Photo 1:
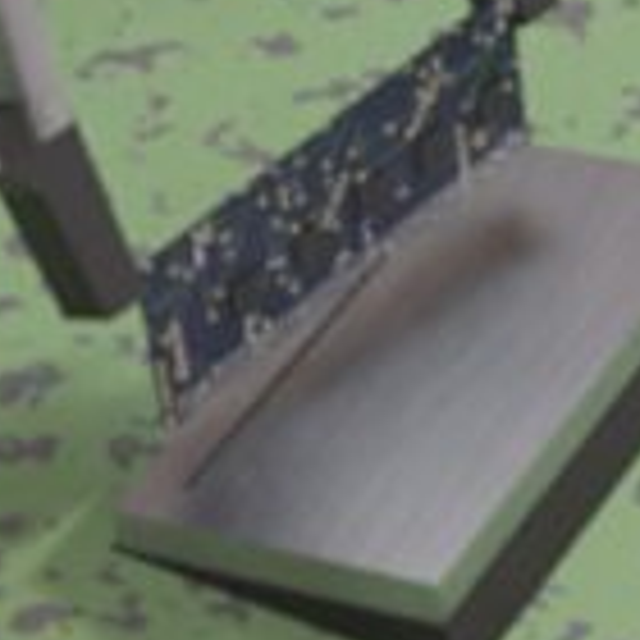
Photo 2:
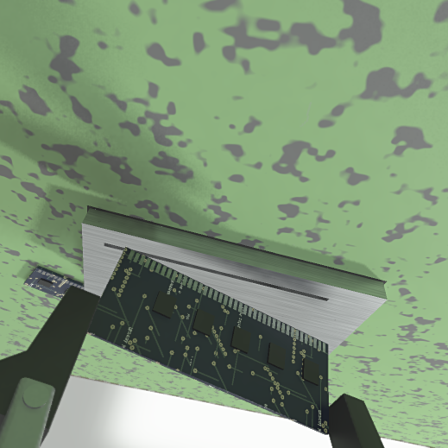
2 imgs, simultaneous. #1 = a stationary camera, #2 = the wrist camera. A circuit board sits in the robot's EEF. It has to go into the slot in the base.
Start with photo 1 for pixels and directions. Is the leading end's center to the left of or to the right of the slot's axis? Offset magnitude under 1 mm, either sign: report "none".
right
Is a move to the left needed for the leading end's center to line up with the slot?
yes
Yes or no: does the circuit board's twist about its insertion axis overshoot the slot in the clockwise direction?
Yes
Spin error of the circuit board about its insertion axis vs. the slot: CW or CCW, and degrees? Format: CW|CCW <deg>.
CW 15
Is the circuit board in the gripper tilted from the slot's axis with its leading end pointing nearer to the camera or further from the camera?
further
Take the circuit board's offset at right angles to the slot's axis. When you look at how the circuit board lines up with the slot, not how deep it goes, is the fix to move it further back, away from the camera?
No
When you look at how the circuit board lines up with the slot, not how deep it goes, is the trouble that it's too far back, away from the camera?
Yes
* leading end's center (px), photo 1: (351, 280)
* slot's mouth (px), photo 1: (315, 336)
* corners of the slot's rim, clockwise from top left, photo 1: (427, 198), (437, 200), (194, 484), (183, 482)
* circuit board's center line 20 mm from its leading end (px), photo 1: (335, 178)
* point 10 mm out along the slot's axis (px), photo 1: (307, 283)
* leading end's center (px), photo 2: (232, 298)
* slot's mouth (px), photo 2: (217, 272)
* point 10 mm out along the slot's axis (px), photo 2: (214, 296)
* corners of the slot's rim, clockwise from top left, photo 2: (108, 243), (325, 297), (322, 300), (108, 247)
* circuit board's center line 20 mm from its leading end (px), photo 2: (220, 353)
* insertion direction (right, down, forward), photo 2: [0.14, -0.68, 0.72]
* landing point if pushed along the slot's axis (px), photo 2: (233, 282)
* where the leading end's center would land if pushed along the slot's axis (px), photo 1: (356, 315)
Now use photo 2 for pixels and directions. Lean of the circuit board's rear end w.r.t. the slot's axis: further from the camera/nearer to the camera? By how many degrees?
1° further
